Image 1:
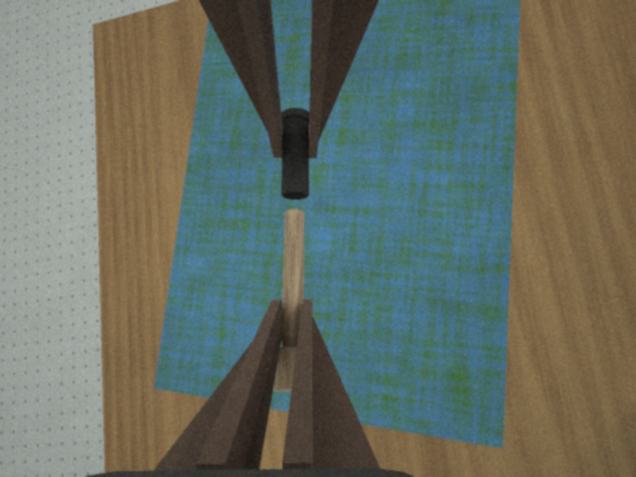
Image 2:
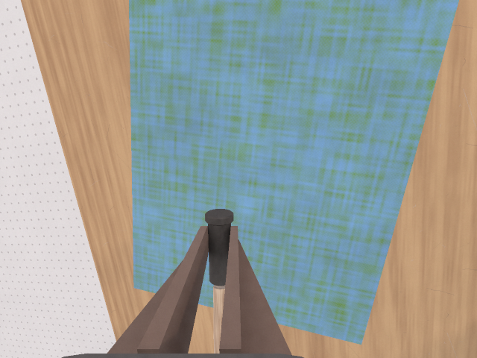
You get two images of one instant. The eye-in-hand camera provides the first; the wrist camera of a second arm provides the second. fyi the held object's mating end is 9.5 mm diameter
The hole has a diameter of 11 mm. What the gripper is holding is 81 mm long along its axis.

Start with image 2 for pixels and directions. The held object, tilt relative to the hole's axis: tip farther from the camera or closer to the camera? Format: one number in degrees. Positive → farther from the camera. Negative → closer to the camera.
12
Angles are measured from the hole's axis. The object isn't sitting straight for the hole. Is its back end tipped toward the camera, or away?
Toward
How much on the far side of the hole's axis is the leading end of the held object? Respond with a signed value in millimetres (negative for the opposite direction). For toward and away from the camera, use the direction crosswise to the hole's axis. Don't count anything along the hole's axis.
5
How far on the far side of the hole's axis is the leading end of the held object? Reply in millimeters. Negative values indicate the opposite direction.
5
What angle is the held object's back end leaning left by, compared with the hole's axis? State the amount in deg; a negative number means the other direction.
1
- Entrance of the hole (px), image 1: (295, 195)
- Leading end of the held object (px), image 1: (294, 213)
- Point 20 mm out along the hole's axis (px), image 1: (294, 236)
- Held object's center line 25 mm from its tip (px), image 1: (293, 261)
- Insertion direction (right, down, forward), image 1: [0.00, -0.98, 0.20]
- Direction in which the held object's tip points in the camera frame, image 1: [-0.01, -0.92, 0.39]
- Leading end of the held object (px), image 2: (220, 286)
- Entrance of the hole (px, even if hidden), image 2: (220, 279)
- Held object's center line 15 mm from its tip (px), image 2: (220, 309)
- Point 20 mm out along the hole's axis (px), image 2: (221, 308)
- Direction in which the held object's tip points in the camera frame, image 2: [-0.01, -1.00, -0.02]
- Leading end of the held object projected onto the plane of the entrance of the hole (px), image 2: (220, 275)
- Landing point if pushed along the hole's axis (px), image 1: (294, 199)
